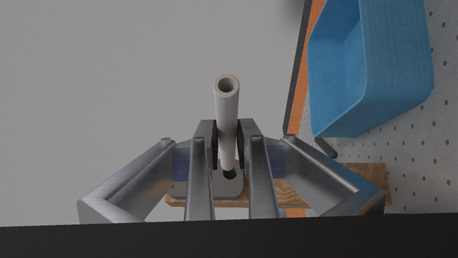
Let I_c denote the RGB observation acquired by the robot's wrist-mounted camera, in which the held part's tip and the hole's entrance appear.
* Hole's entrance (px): (229, 172)
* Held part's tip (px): (227, 163)
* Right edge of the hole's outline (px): (237, 172)
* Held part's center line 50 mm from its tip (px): (227, 144)
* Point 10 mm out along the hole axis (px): (229, 169)
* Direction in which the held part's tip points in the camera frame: [0.01, 0.36, 0.93]
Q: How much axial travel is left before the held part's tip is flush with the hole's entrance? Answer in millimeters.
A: Unclear from nearly end-on: about 14 to 42 mm. A look from the side would help.
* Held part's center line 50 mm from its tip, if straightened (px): (227, 144)
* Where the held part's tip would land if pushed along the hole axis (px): (227, 169)
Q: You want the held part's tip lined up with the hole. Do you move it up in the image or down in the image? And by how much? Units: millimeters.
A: Down, 3 mm
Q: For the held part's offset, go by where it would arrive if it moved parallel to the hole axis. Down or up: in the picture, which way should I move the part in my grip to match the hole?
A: down
